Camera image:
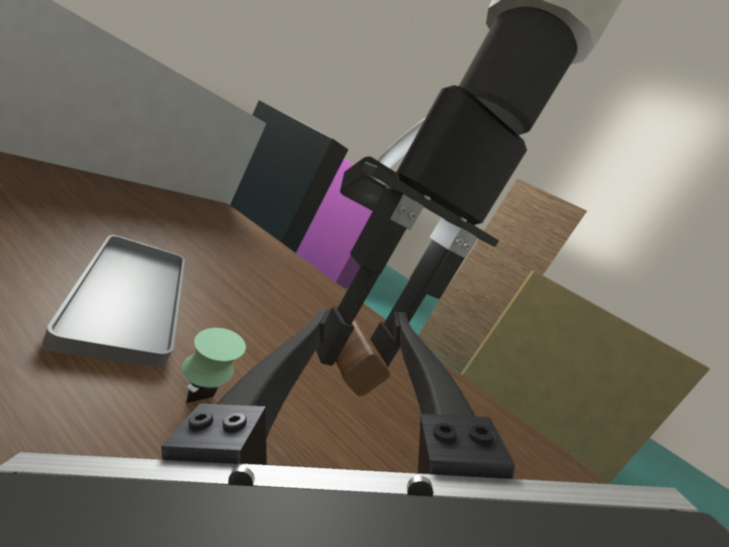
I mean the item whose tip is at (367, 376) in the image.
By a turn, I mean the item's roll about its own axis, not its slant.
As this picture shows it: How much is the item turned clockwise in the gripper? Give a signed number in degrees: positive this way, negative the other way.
+30
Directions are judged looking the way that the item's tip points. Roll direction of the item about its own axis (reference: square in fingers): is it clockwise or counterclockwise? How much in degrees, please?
30° counterclockwise
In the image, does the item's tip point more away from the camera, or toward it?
toward
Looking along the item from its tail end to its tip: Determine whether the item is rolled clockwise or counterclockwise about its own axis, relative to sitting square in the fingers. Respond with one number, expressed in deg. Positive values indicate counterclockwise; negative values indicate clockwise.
+30
